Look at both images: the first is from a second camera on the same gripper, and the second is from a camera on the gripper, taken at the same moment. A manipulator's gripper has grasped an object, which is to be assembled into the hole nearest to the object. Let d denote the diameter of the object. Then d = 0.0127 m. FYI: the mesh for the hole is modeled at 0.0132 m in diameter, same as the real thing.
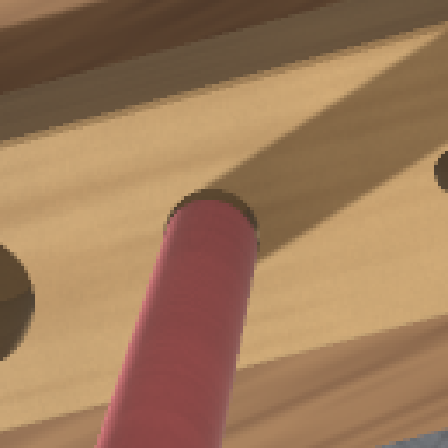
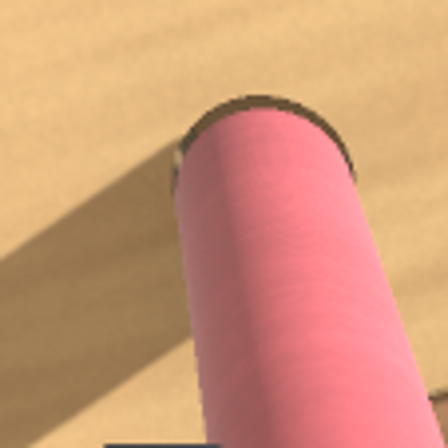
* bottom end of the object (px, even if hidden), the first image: (211, 242)
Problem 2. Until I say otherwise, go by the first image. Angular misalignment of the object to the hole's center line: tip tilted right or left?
right
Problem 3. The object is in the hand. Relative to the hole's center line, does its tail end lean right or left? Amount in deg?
6° left
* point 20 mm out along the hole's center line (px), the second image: (251, 279)
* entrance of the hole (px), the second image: (264, 184)
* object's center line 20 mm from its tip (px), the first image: (192, 318)
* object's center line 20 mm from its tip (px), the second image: (283, 276)
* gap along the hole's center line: 1.8 mm
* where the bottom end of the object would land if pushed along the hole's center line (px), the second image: (264, 185)
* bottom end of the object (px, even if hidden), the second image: (263, 193)
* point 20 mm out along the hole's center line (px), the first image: (210, 306)
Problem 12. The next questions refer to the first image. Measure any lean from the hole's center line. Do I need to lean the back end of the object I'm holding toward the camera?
Yes.
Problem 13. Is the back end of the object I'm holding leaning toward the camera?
No.
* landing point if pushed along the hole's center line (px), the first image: (211, 236)
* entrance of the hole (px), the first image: (212, 237)
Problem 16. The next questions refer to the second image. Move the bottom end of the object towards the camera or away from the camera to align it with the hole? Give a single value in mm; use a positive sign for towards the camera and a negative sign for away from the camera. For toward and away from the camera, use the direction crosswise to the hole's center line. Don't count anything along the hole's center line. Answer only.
0.0
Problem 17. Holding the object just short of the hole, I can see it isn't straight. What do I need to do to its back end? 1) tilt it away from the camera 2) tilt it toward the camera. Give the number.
1
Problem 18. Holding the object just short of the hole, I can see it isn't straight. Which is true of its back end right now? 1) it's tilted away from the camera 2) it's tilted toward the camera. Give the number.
2
